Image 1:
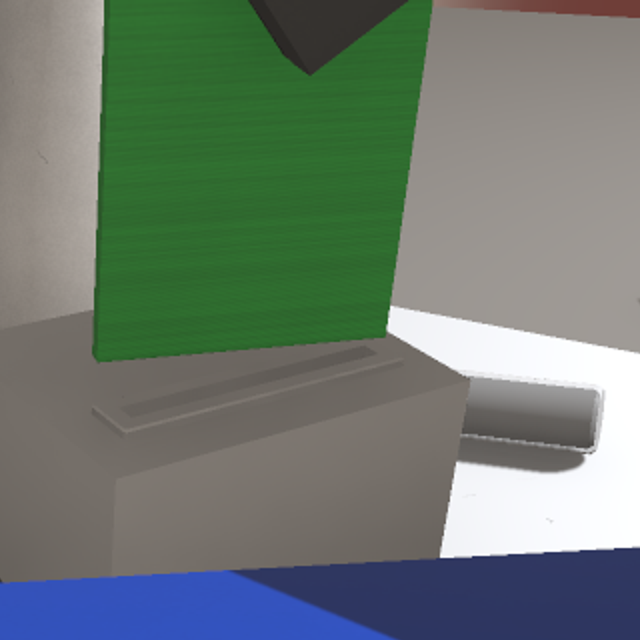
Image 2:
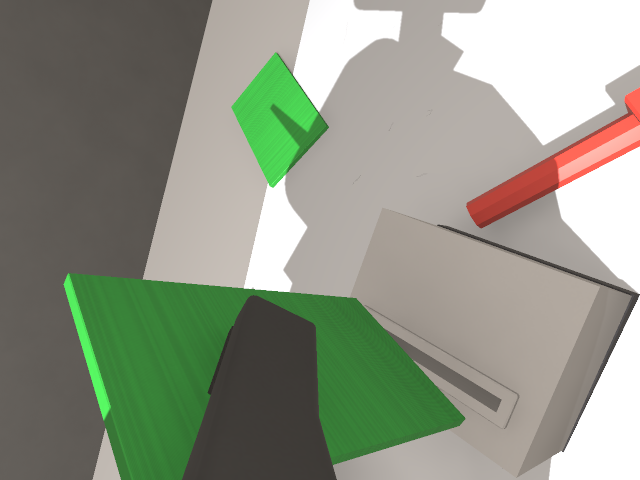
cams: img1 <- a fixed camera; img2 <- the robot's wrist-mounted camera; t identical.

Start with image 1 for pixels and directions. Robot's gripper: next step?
Roll the held slat 16° counterclockwise, as seen from its rear end. Move the held slat 3 mm right and 2 mm away from the camera. Then push it straight in.

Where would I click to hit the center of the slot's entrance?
[254, 379]

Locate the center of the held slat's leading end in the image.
[242, 346]

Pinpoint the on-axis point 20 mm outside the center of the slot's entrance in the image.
[264, 271]

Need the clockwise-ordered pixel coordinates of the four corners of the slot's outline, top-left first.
[118, 407], [364, 345], [378, 354], [131, 417]

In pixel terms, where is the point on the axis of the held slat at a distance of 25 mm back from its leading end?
[255, 205]

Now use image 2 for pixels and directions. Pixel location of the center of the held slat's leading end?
[402, 354]

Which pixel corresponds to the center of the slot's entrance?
[422, 358]

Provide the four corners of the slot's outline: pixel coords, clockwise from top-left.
[365, 317], [501, 399], [496, 412], [361, 327]

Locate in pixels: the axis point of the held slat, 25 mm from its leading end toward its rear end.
[351, 357]

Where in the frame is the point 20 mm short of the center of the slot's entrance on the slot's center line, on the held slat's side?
[386, 361]

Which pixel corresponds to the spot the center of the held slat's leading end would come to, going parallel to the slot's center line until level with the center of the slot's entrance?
[414, 354]

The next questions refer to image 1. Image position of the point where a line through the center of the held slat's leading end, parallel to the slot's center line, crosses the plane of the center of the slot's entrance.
[239, 383]

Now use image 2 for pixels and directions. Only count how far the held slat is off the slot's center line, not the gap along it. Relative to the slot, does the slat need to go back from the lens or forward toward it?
Forward toward the lens, 3 mm.

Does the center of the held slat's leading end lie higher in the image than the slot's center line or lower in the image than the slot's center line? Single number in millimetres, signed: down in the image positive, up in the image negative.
-2

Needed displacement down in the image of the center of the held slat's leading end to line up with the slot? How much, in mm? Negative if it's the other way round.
2
